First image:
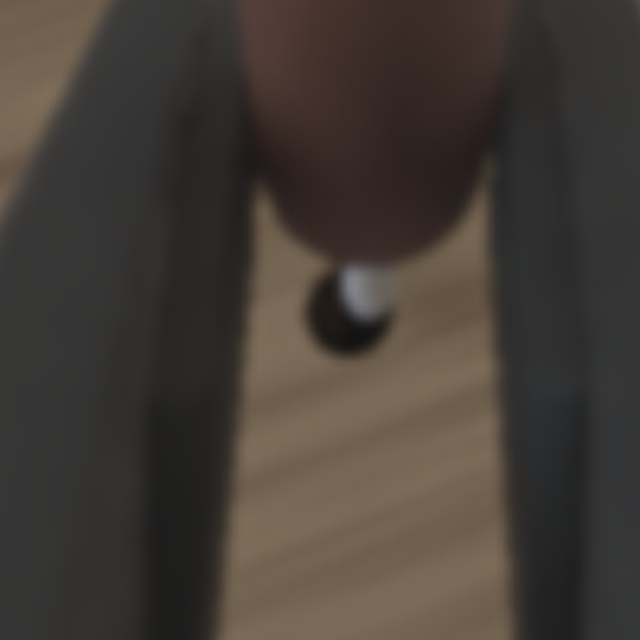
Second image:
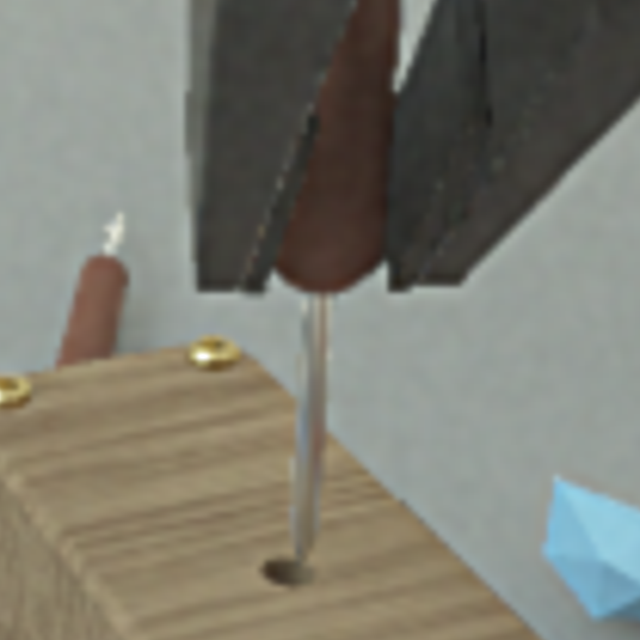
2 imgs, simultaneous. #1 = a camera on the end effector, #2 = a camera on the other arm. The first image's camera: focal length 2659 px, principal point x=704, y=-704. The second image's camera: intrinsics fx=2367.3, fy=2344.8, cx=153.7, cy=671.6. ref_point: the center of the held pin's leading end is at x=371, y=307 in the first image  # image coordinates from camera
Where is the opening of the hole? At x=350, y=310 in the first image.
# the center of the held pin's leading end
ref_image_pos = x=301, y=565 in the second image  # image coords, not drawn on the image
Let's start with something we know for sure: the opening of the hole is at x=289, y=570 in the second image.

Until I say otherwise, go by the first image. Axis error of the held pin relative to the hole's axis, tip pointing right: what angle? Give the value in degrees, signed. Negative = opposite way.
0
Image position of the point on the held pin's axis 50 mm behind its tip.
x=376, y=18
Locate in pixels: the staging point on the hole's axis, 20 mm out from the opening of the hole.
x=351, y=218
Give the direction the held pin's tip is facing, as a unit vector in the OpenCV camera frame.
[-0.11, 0.54, 0.83]
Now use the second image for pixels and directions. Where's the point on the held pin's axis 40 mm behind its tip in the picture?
x=328, y=158
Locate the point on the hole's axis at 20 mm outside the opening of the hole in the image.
x=302, y=379
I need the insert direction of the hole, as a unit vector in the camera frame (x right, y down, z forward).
[-0.02, 0.82, 0.58]
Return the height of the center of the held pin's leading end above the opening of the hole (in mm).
0.5 mm
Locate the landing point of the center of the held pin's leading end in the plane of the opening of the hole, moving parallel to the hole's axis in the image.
x=301, y=570
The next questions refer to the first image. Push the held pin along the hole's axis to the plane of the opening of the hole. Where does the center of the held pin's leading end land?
x=371, y=309
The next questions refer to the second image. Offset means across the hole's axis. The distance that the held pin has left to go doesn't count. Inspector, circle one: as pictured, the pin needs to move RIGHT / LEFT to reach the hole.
Left
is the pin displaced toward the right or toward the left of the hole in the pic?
toward the right
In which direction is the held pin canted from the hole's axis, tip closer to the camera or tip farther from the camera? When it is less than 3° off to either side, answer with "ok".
ok
